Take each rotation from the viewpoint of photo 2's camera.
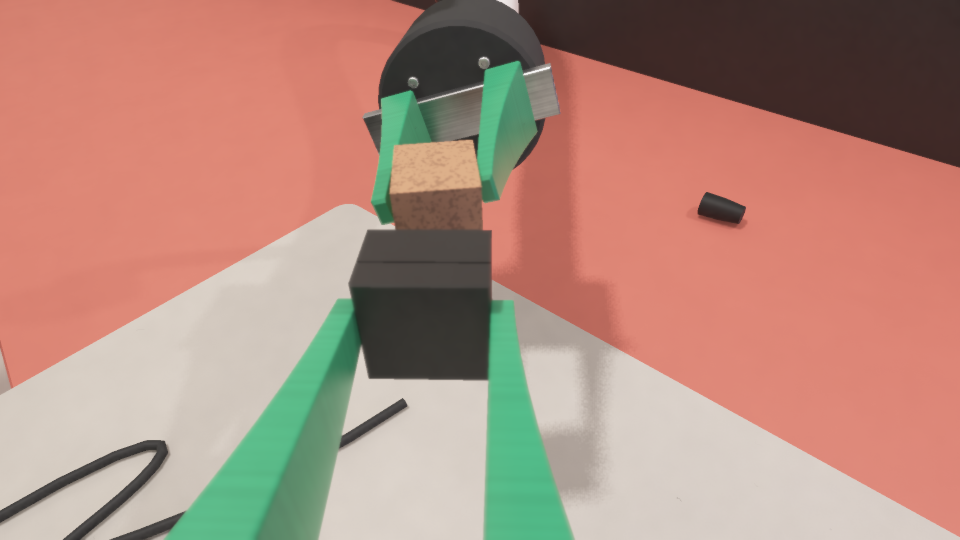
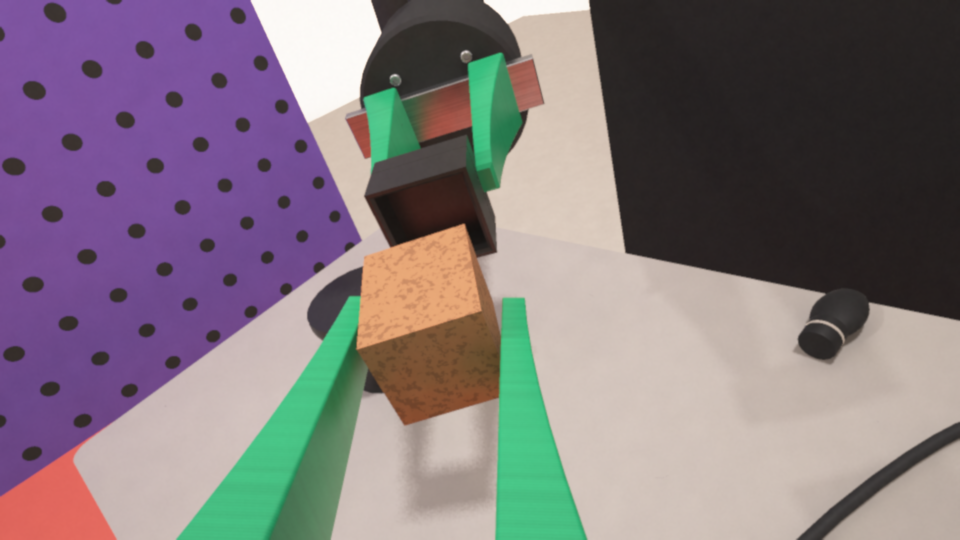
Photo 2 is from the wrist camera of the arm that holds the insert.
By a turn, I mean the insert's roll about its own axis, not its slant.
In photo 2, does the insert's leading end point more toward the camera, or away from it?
Away

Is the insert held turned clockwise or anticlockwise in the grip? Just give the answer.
Anticlockwise
